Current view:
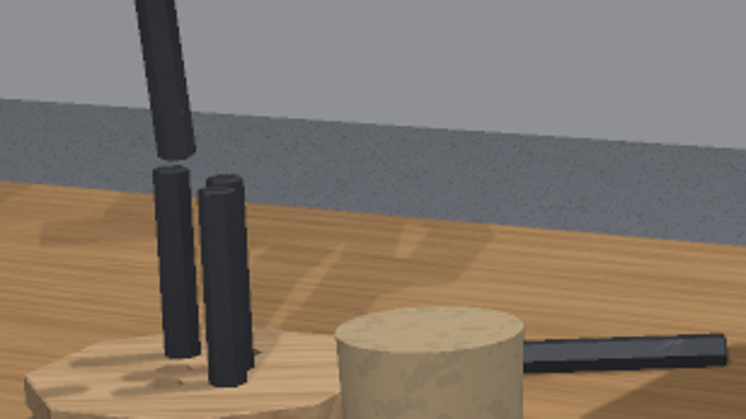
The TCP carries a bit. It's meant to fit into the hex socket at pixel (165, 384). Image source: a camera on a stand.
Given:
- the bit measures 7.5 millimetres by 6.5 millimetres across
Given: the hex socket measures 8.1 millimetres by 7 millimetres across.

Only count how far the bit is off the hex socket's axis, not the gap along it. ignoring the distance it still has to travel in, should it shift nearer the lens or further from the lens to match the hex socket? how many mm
nearer the lens, 3.2 mm
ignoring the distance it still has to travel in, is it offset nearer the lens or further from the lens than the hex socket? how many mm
further from the lens, 3.2 mm
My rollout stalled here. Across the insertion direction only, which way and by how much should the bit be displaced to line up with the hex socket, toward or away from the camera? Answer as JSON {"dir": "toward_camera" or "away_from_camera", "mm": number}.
{"dir": "toward_camera", "mm": 3.2}
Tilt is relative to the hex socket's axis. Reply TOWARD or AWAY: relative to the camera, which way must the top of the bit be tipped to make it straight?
AWAY
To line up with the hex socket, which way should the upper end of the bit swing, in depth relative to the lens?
Away from the lens
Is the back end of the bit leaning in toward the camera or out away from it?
toward
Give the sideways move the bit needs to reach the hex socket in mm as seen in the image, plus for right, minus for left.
-5.2 mm
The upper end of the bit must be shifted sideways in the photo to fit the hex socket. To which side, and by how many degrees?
Right, 5°
